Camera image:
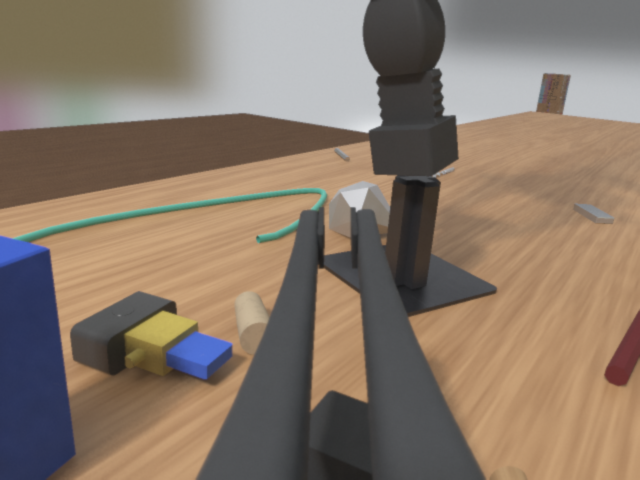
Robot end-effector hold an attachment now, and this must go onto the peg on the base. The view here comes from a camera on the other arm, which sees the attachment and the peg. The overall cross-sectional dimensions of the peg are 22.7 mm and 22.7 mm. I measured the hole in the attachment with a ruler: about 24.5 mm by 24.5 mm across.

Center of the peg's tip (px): [417, 177]
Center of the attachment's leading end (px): [416, 166]
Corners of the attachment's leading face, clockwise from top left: [371, 175], [403, 158], [460, 158], [432, 176]
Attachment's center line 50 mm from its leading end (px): [406, 56]
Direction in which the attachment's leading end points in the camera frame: [0.15, 0.93, 0.34]
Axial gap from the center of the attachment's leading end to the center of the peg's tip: 7 mm
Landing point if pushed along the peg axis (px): [414, 181]
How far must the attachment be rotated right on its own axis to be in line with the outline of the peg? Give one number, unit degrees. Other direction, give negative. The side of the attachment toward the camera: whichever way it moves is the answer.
-22.3
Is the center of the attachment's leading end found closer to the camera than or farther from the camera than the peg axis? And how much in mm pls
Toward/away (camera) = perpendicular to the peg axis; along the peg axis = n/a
Can't tell exactly from this view: probably between 13 mm closer and 3 mm closer. I'd look again from closer, or from another side.
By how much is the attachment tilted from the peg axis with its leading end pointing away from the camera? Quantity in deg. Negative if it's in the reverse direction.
3.1
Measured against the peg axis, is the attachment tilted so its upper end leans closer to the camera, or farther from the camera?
Closer
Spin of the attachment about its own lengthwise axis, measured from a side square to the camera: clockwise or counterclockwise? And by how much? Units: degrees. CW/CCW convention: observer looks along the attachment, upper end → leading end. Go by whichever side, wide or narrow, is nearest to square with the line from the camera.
Clockwise, 28.1°
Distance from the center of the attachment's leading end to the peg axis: 9 mm
